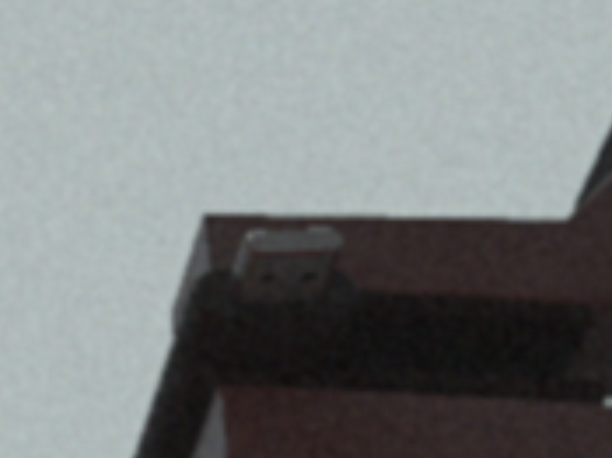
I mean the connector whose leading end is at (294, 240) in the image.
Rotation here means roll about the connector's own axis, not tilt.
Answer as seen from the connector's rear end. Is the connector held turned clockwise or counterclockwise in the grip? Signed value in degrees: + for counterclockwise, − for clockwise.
-5.9

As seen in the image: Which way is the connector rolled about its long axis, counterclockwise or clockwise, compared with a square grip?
counterclockwise

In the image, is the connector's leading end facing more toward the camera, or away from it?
toward
